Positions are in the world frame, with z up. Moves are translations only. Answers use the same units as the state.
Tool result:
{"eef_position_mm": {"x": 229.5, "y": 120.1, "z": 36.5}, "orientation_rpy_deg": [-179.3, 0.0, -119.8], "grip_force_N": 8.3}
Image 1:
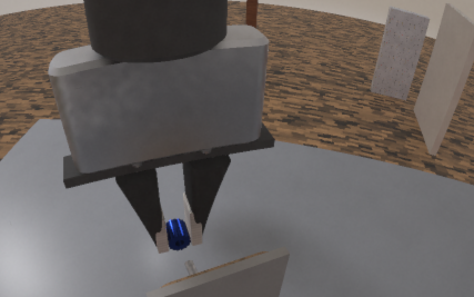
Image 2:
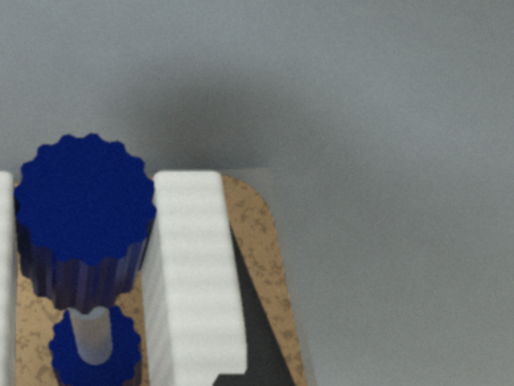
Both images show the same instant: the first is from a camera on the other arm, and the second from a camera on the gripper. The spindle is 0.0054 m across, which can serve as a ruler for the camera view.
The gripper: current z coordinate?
36.5 mm
